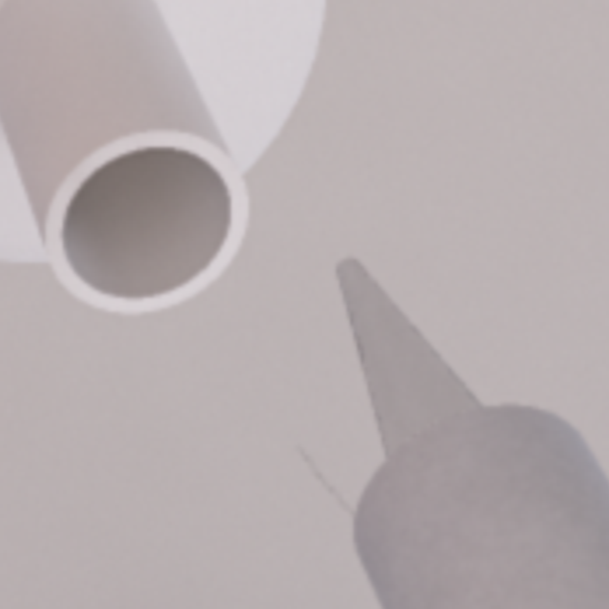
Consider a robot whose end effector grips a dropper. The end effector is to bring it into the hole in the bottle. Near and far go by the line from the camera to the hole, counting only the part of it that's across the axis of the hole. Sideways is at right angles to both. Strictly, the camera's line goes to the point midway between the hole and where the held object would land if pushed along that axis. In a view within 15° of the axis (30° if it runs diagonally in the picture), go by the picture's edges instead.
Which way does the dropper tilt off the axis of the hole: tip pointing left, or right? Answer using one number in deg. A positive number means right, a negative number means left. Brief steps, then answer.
Tip at (348, 268)
30 mm back along its center line: (466, 493)
If it were straight, that would be at (467, 494)
The difference has a component of 0.6 px left
At about 14.22 px/mm, that's 0.6 / 14.22 = 0.0 mm
Its tail end leans asin(0.0 / 30) = 0° that way
Answer: 0
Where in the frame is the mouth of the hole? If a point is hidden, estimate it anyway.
(147, 224)
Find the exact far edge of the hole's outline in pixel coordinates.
(179, 287)
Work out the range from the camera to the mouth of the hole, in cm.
18.9 cm
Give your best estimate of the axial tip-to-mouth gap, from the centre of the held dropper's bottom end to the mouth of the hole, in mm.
12.2 mm
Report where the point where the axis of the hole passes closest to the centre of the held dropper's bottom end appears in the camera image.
(180, 303)
